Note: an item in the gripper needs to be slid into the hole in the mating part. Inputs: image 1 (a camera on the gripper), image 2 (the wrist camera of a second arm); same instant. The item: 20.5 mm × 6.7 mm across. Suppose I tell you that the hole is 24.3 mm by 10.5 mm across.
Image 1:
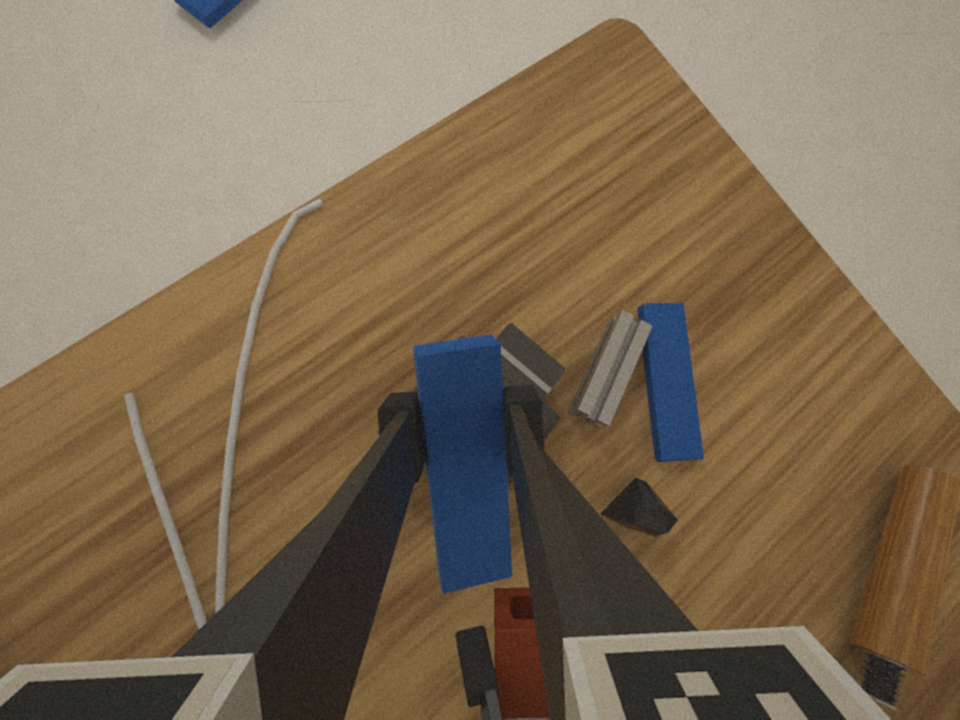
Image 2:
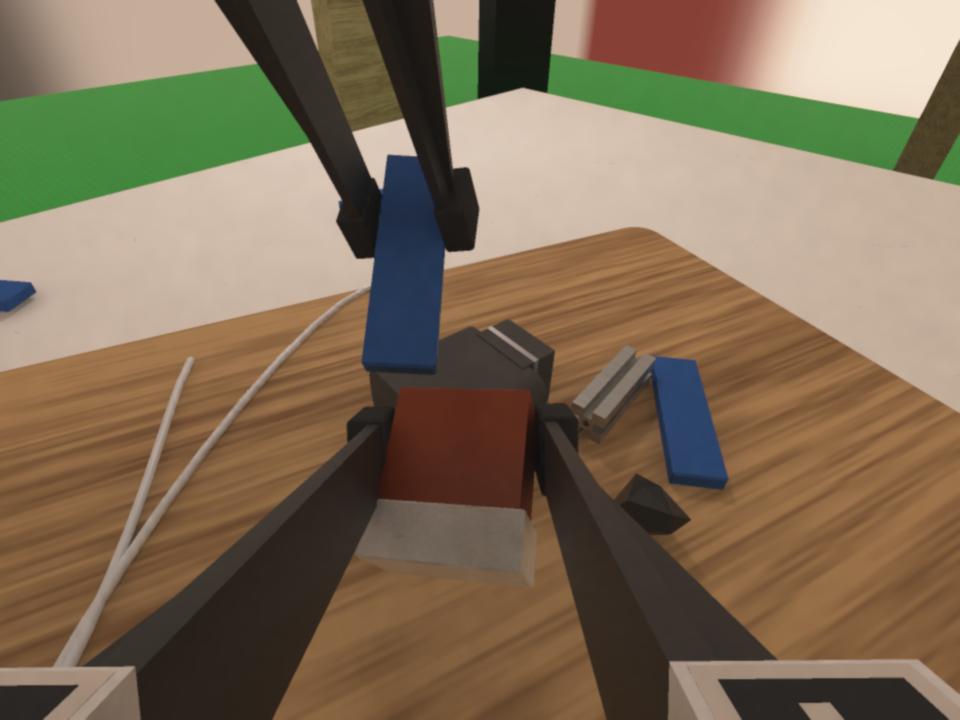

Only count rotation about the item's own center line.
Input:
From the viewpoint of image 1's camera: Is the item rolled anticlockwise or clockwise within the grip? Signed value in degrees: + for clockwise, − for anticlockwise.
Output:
-14.3
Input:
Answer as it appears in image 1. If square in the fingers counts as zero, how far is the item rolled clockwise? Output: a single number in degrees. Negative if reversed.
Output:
-14.3
